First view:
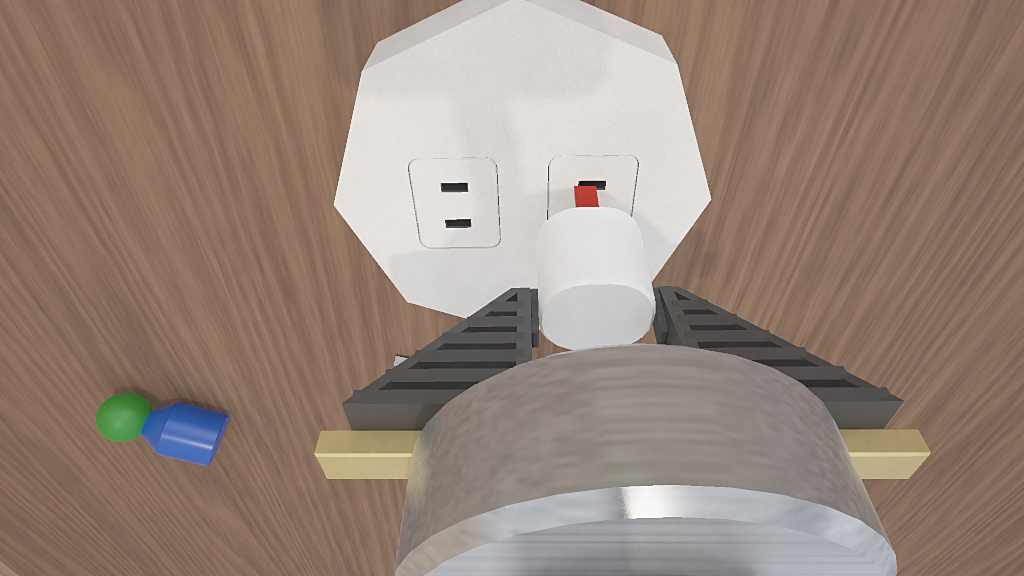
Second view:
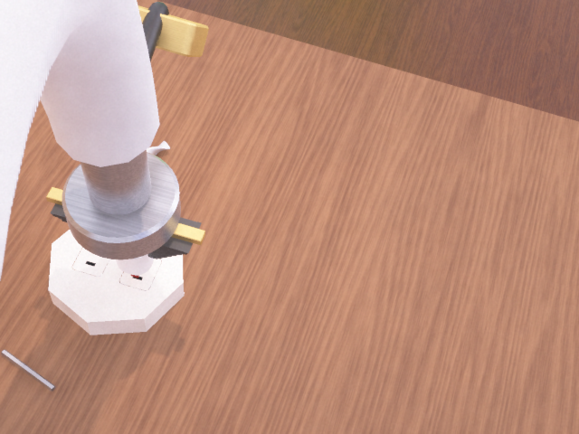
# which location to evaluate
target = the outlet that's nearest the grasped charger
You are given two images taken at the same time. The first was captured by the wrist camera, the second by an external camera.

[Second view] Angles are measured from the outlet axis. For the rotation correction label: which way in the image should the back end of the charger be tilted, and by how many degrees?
Right, 3°

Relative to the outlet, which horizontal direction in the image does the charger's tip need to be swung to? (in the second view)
Left

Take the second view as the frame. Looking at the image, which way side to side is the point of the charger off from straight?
Right

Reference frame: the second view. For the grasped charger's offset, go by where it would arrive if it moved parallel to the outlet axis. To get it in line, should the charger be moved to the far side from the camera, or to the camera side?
To the camera side, 1.2 mm.

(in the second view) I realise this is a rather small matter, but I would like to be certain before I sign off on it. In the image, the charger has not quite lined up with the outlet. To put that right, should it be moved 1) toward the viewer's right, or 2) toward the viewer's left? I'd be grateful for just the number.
1

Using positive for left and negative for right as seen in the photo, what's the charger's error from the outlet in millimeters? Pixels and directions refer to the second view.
+1.8 mm

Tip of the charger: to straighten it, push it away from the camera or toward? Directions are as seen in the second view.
Toward

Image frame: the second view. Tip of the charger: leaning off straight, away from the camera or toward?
Away

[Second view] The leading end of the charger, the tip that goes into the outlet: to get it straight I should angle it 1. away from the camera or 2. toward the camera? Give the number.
2
